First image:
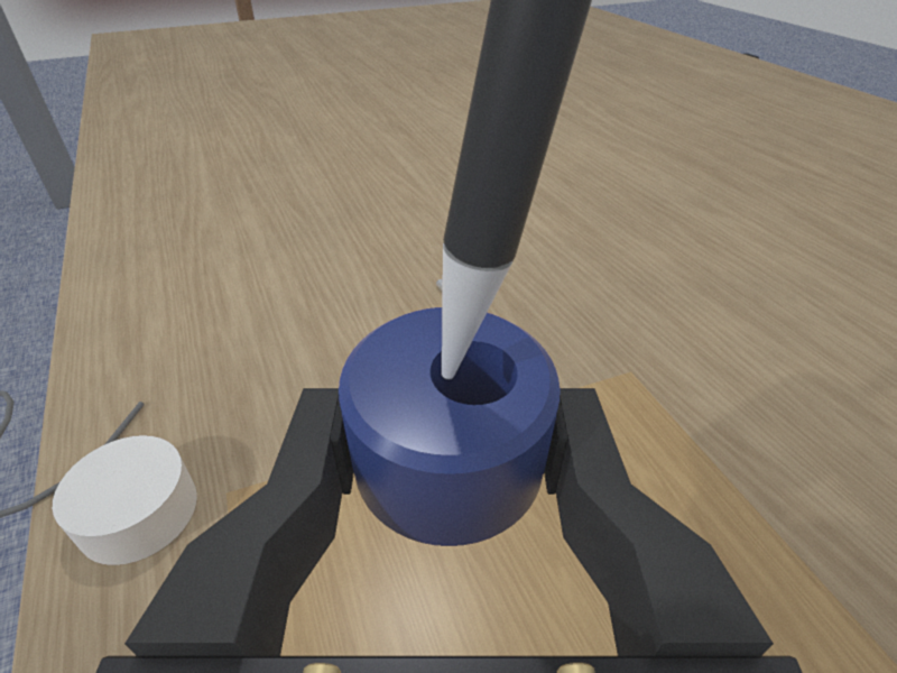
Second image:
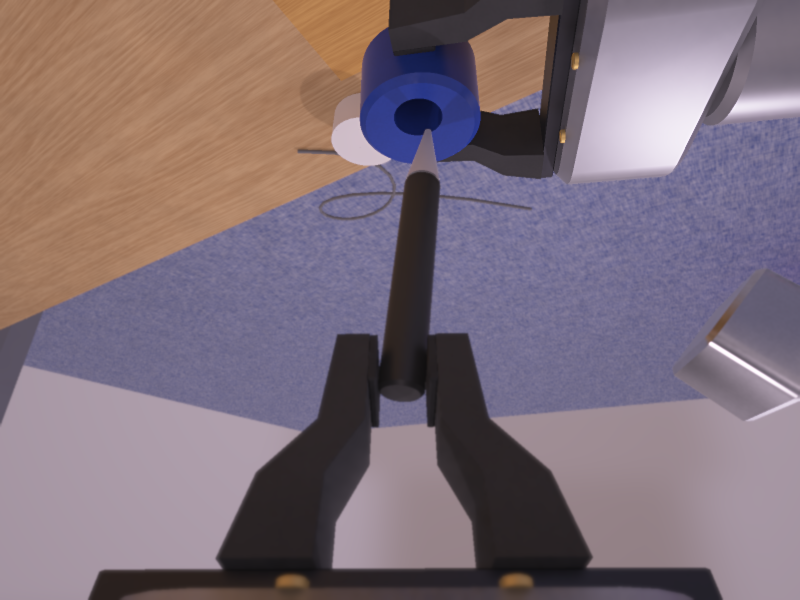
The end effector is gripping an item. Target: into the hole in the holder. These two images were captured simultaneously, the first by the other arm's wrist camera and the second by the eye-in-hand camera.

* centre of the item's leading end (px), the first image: (447,374)
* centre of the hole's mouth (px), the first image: (473,371)
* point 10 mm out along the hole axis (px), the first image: (475,334)
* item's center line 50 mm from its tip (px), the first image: (513,110)
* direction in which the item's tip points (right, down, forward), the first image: [-0.18, 0.76, 0.62]
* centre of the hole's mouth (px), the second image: (418,117)
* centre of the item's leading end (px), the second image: (428,131)
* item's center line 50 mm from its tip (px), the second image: (417,233)
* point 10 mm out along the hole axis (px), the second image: (418,139)
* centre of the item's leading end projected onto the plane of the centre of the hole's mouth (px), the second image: (427,127)
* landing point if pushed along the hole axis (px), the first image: (447,381)

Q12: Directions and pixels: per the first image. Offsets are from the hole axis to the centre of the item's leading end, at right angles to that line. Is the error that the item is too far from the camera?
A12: No

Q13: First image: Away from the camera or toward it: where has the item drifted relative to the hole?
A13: Toward it

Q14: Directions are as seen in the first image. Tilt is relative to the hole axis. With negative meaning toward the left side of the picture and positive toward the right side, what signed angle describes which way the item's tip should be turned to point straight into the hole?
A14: +10°

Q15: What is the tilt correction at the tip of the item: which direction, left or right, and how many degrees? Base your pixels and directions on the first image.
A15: Right, 10°

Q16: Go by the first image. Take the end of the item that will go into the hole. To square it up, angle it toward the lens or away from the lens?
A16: Away from the lens

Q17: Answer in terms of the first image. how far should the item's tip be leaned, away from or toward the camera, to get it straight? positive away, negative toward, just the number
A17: +5°
